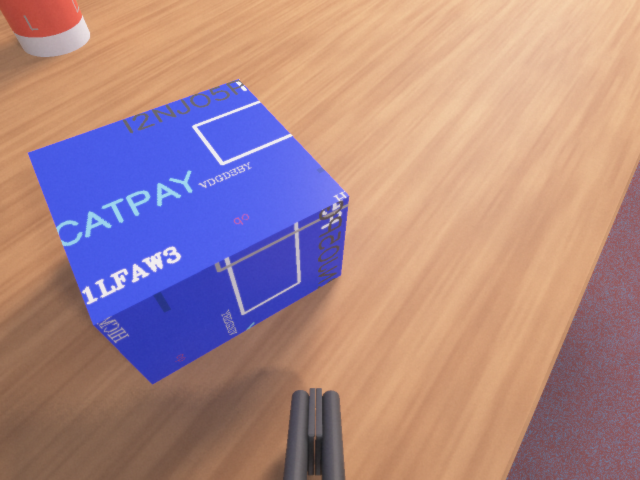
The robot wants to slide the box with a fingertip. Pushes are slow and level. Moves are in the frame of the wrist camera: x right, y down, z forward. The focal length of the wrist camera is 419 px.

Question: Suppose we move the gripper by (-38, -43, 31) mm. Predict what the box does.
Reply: It slides along with almost no turn.
